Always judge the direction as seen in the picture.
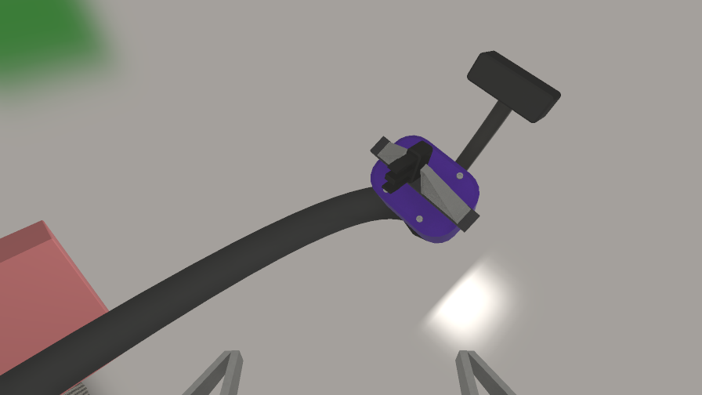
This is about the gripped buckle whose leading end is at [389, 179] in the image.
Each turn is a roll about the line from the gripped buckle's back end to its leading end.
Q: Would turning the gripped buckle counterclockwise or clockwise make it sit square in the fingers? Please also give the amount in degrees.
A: Clockwise, 7°
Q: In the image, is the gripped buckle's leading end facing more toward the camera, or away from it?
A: Toward
